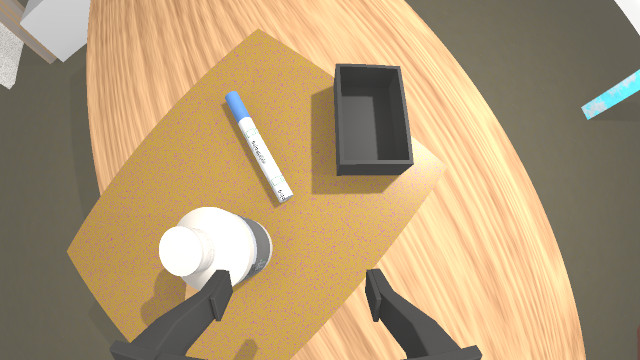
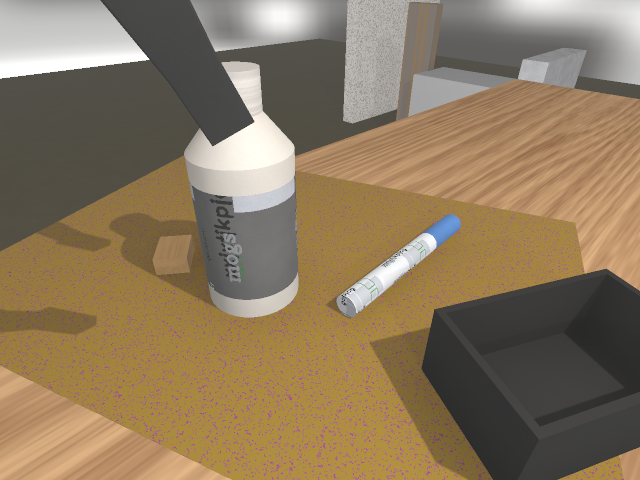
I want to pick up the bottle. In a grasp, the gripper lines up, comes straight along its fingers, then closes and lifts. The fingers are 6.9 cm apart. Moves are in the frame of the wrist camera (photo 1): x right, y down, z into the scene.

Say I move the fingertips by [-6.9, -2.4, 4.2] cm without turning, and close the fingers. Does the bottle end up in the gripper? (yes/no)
yes

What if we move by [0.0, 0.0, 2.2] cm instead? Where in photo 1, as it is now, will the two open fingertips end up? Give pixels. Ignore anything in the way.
[242, 268] and [359, 267]

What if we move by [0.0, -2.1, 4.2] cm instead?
[249, 228] and [356, 226]
